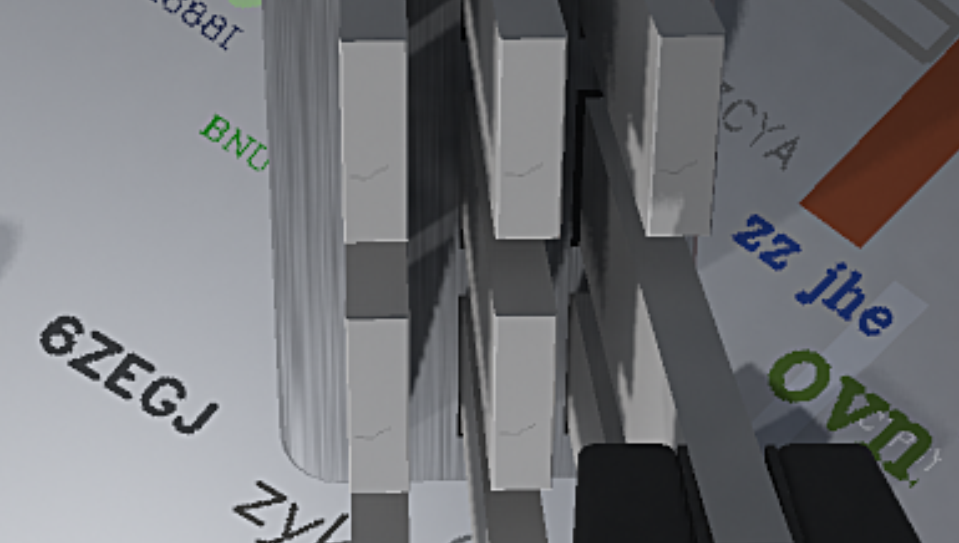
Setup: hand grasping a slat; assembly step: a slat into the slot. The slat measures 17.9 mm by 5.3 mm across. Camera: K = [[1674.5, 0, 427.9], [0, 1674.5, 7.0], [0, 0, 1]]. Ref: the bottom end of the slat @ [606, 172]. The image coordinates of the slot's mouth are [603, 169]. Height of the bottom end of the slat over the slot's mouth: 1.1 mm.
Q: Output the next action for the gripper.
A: It's lined up and straight, so guide it straight in.

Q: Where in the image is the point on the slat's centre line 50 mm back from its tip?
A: [693, 471]

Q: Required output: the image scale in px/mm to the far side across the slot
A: 8.2

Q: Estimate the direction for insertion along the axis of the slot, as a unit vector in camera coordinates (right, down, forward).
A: [-0.04, -0.38, 0.92]

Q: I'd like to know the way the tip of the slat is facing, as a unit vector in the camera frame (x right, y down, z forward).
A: [-0.04, -0.38, 0.92]

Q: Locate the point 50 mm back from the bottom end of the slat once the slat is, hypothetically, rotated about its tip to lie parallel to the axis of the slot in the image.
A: [691, 471]

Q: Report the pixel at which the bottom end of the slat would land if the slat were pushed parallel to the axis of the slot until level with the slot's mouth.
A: [605, 167]
